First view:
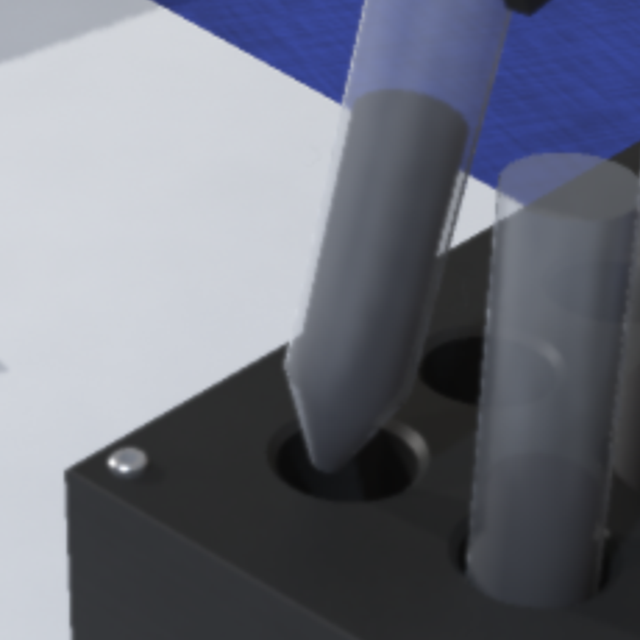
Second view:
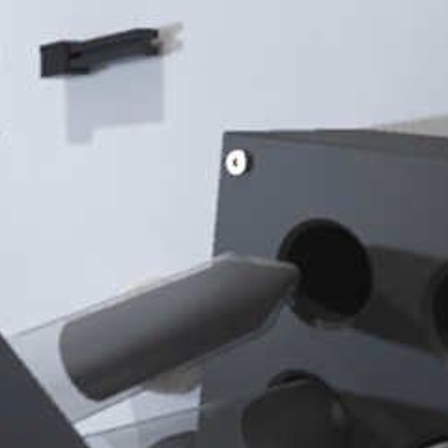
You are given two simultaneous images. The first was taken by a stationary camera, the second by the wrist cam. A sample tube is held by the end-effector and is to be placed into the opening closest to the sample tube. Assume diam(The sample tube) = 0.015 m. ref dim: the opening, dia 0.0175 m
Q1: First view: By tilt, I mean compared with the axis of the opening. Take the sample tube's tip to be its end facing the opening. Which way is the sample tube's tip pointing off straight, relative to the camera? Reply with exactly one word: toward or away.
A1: away

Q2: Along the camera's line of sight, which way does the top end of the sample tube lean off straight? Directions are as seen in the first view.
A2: Toward the camera

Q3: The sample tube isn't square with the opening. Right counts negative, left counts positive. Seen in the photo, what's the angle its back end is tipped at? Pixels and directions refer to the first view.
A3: -9.0°

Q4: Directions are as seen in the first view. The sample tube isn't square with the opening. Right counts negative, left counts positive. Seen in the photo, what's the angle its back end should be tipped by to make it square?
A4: 9.0°

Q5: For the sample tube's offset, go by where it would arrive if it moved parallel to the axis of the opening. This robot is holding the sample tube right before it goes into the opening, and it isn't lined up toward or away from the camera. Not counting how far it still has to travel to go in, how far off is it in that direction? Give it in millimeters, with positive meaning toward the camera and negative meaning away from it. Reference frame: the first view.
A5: +4 mm

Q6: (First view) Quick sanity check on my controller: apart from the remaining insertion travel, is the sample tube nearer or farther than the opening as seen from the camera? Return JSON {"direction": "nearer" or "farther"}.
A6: {"direction": "nearer"}

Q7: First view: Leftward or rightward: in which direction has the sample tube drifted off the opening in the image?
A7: Leftward

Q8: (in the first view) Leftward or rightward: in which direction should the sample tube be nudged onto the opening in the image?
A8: Rightward

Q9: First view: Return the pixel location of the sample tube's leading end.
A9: [327, 462]

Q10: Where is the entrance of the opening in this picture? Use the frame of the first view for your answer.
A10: [347, 454]

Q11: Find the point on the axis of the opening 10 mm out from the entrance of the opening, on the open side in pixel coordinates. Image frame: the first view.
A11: [350, 385]

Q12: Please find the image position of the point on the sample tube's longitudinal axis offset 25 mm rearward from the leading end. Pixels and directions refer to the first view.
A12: [368, 293]

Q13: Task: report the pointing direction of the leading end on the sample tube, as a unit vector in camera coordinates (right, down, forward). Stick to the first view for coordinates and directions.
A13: [-0.15, 0.81, 0.57]

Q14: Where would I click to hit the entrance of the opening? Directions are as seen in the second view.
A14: [321, 274]

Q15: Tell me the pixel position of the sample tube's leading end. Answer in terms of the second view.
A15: [290, 274]

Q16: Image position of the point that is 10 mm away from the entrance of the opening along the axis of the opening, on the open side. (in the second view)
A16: [283, 280]

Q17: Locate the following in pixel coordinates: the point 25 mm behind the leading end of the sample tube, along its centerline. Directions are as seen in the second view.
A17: [193, 315]

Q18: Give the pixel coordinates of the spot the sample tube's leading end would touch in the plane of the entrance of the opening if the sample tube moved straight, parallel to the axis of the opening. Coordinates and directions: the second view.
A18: [297, 273]

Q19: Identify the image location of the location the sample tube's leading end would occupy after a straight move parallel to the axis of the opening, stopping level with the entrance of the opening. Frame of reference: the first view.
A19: [327, 474]

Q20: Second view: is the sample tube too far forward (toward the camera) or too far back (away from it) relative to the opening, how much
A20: too far back, 5 mm

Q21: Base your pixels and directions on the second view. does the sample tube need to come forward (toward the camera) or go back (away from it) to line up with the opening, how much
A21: forward, 5 mm

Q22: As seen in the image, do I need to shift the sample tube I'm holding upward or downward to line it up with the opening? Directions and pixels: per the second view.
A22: downward

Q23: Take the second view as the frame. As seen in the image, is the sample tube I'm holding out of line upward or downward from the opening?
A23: upward
